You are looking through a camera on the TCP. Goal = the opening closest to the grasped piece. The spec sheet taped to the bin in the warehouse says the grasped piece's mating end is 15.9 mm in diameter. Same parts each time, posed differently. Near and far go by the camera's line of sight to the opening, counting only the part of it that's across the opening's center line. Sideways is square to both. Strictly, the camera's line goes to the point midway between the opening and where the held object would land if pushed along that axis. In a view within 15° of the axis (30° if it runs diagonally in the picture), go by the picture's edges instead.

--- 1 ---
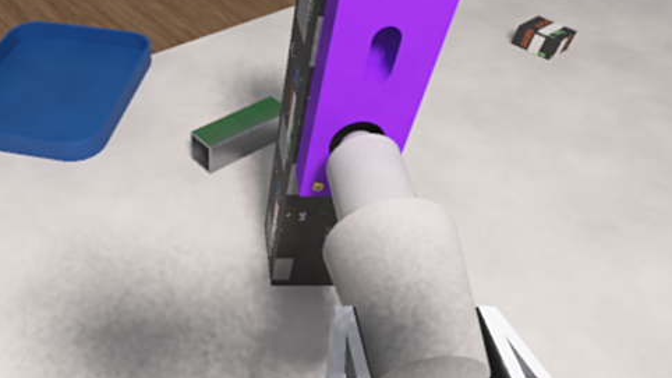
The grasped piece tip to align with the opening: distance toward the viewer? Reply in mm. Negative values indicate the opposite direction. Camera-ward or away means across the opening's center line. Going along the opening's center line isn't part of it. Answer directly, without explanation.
0.0
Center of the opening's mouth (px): (356,144)

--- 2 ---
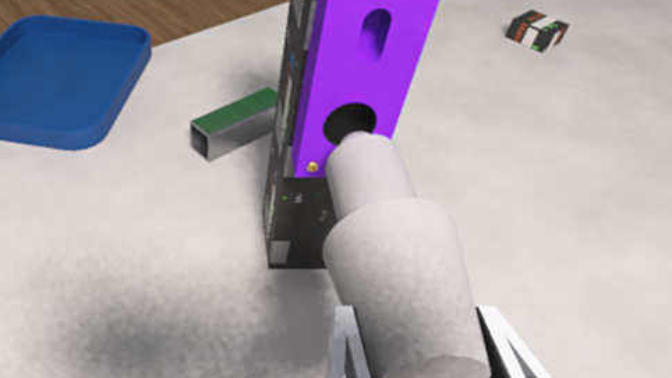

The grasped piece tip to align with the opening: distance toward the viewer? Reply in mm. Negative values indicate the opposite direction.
0.3
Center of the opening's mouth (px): (349,125)

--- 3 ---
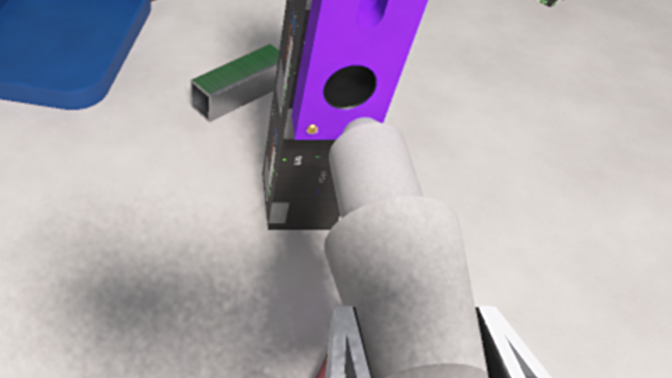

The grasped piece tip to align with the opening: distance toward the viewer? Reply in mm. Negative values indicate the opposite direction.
0.4
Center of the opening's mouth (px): (349,88)

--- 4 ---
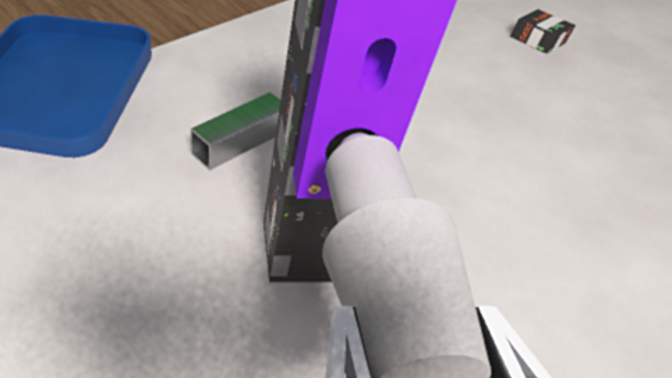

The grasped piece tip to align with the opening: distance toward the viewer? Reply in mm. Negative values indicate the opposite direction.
-2.9
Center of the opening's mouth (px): (352,149)
